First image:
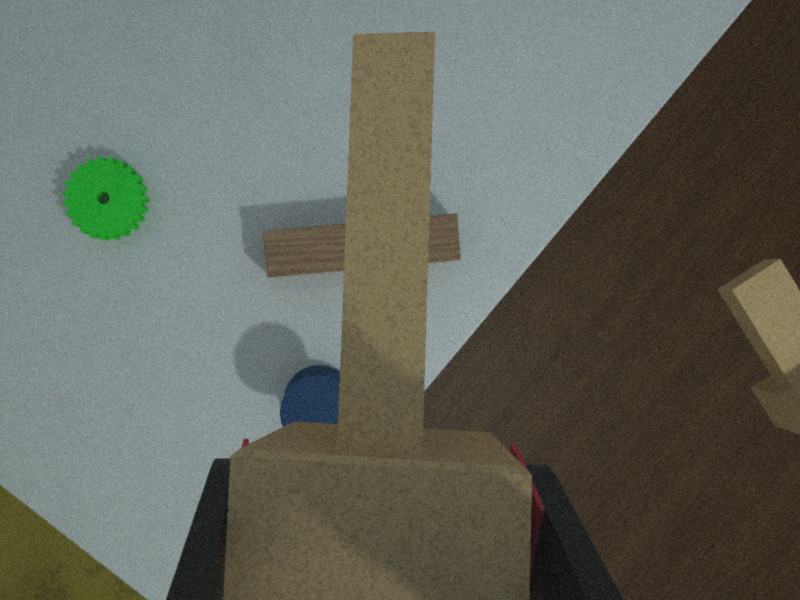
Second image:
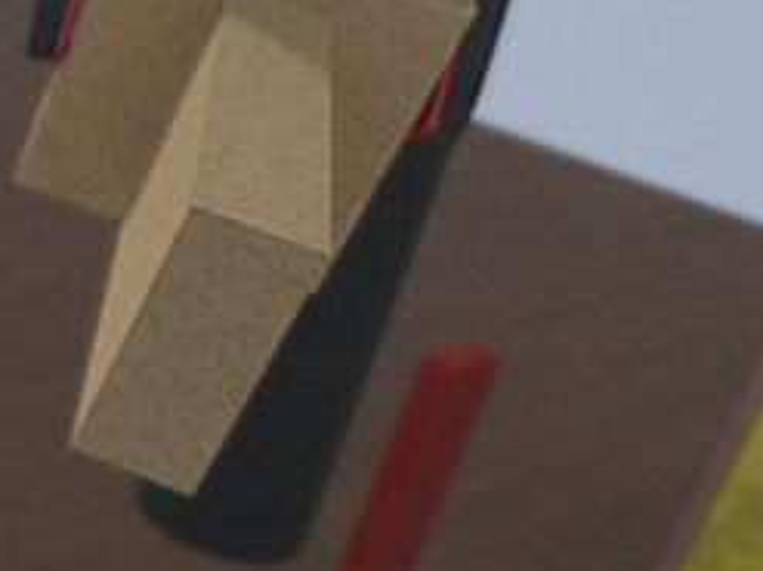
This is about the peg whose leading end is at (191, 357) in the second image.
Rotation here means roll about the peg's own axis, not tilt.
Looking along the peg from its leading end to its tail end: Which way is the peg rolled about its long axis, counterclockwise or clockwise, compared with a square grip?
Clockwise

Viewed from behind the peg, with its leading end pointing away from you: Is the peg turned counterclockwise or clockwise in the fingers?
Counterclockwise

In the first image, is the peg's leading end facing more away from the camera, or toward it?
Away

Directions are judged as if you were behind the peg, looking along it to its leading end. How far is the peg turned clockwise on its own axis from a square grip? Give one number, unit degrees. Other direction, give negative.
-8
